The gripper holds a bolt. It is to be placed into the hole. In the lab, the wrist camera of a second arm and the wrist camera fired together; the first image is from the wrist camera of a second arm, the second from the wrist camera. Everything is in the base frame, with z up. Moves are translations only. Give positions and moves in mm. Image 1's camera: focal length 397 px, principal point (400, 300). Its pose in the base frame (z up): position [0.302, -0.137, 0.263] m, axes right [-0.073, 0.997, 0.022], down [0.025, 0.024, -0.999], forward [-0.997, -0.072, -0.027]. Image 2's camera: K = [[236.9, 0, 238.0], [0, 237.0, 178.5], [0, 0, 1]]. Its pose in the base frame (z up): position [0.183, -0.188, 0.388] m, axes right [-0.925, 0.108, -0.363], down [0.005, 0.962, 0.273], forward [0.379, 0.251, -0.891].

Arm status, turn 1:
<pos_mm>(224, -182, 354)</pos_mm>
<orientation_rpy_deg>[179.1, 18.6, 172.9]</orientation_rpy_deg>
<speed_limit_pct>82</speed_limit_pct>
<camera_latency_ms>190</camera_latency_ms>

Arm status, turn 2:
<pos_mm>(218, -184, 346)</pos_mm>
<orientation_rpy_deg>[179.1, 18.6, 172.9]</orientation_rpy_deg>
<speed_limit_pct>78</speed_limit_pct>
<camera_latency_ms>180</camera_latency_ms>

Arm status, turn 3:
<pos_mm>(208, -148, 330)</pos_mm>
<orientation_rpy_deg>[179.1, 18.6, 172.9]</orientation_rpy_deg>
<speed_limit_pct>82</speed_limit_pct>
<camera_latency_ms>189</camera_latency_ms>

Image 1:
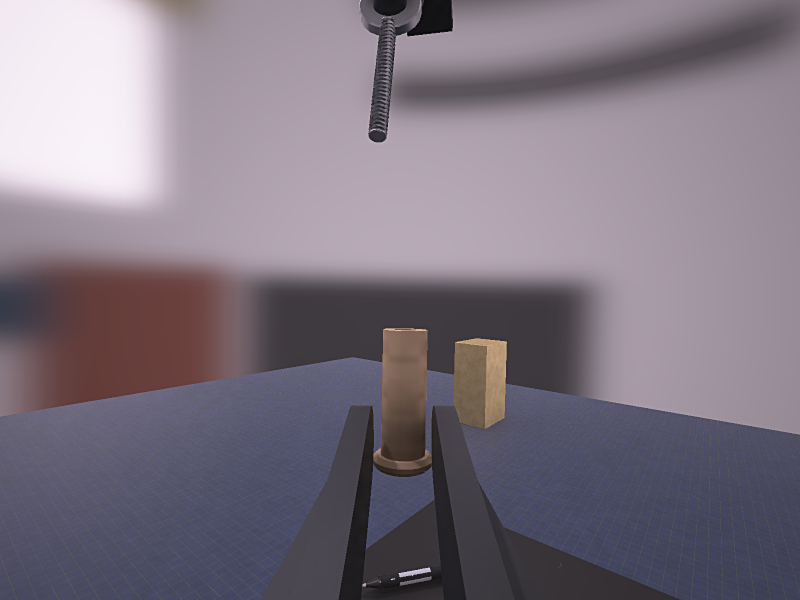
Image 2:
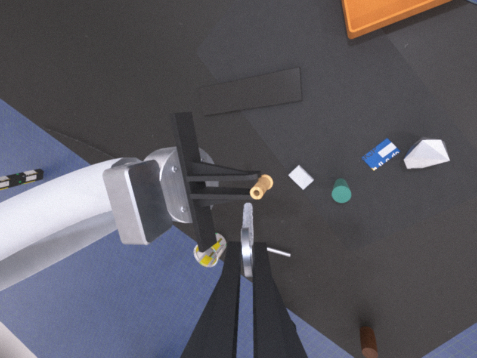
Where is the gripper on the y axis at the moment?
-148 mm
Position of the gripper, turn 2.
(218, -184, 346)
